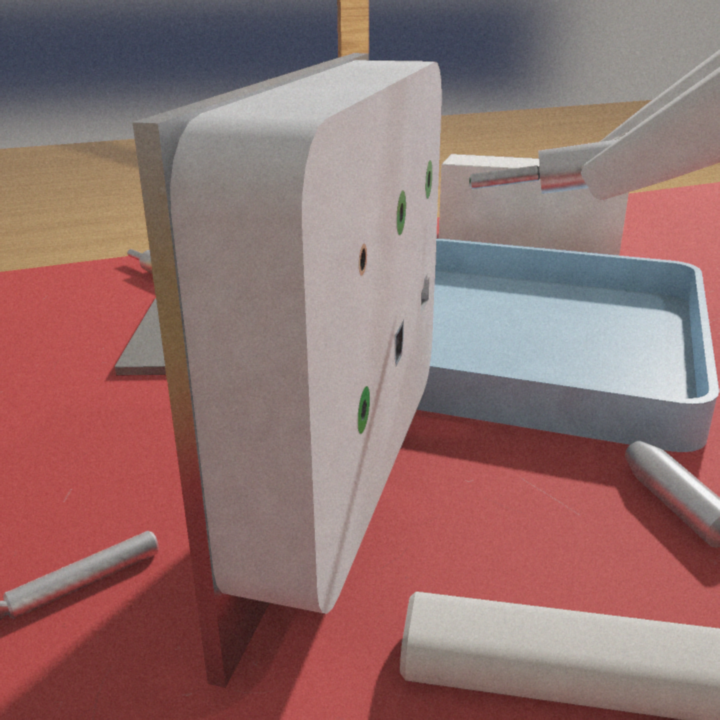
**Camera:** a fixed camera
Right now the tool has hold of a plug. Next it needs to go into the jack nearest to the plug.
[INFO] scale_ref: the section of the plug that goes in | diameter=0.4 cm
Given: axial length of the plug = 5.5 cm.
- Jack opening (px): (428, 179)
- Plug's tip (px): (469, 181)
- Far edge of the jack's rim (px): (430, 179)
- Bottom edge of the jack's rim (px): (428, 188)
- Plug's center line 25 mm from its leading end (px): (568, 168)
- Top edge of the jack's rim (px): (429, 170)
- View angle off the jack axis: 80°
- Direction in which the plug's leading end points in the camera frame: [-0.96, 0.07, 0.26]
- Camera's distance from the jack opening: 20.9 cm
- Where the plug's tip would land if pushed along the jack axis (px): (429, 179)
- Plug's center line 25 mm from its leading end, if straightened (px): (568, 187)
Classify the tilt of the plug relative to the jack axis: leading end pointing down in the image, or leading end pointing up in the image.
Down
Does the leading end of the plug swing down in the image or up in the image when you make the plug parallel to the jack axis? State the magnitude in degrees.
Up, 11°
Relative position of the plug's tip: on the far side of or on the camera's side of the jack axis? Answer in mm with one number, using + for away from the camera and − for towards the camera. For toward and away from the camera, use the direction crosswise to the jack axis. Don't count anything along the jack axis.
0.6
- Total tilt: 11°
